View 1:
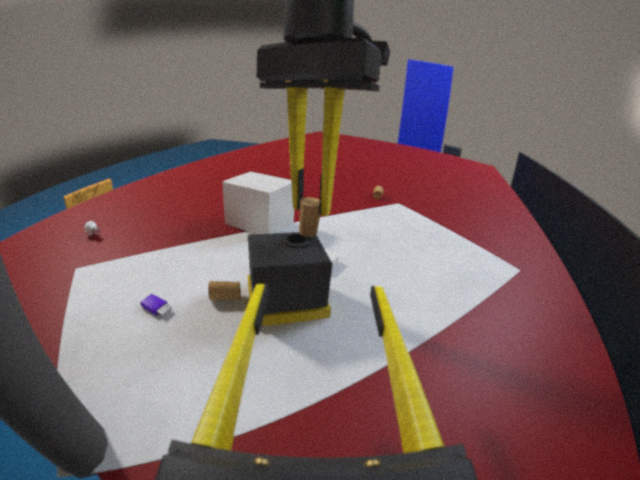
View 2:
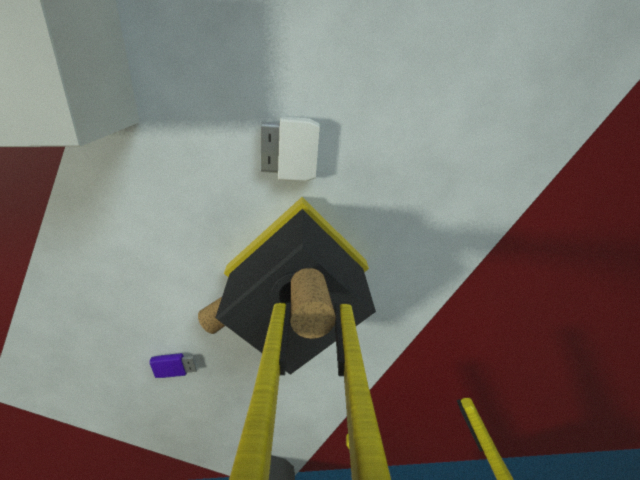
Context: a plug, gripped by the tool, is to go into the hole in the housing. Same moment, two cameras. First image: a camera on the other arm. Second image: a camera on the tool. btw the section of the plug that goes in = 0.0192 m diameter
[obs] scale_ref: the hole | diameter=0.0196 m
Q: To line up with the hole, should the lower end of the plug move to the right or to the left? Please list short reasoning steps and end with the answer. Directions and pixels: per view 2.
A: Tip at (308, 283), hole at (296, 296)
Gap along the axis ≈ 4.4 mm
Pushed straight in, it lands at (307, 278)
Its miss has a component of 11.3 px to the right
Scale that way ≈ 1.85 px/mm
Offset = 11.3 / 1.85 = 6.1 mm
=> Left
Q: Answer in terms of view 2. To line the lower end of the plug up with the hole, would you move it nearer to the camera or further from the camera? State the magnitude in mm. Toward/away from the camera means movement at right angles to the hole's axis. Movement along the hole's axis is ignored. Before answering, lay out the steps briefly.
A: View 2: tip at (308, 283), hole at (296, 296)
View 1: tip at (308, 232), hole at (296, 238)
Let g be the gap along the axis, d the offset away from view 2's camera, and s the offset to the right in view 2
s ≈ 6.1 mm
In view 2 it looks -6.7 mm out along the axis: 0.56 g + 0.83 d - 0.02 s = -6.7
In view 1 it looks 6.8 mm out along the axis: 0.88 g - 0.41 d - 0.24 s = 6.8
Solving: g = 4.3 mm, d = -10.9 mm
=> Further, 10.9 mm
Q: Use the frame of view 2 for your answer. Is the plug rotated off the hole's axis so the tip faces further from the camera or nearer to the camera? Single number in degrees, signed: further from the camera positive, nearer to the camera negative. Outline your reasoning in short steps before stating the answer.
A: If it were straight, the plug would be seen about 32° from end-on
It's seen about 32° from end-on
Its tail end leans 32 - 32 = 0°
=> 0
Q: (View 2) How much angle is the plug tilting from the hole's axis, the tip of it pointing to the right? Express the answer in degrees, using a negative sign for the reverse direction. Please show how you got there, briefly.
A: Tip at (308, 283)
30 mm back along its center line: (312, 318)
If it were straight, that would be at (309, 318)
The difference has a component of 3.7 px to the right
At about 2.2 px/mm, that's 3.7 / 2.2 = 1.7 mm
Its tail end leans asin(1.7 / 30) = 3° that way, so its tip points to the left
=> -3
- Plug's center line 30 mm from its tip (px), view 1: (311, 203)
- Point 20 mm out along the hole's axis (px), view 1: (297, 219)
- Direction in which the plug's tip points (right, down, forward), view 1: [-0.12, 0.86, 0.49]
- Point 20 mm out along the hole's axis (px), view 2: (296, 318)
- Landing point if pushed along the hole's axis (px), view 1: (307, 236)
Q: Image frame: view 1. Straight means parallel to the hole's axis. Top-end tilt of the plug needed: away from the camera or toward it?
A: The top end needs tilting 2° away from the camera.
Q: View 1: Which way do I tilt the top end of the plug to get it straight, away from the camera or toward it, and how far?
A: Away from the camera, 2 degrees
